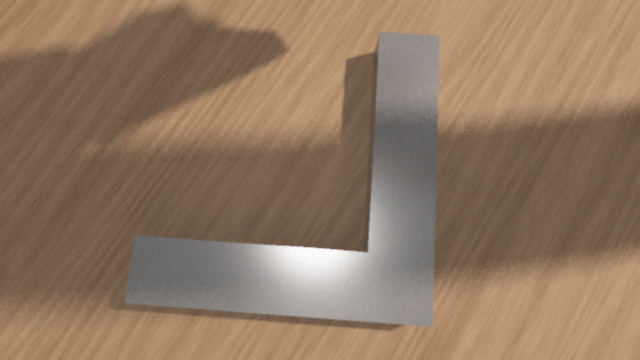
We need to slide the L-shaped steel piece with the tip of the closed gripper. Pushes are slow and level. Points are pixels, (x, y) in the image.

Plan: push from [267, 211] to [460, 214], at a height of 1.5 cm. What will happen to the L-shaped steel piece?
It slides along with almost no turn.
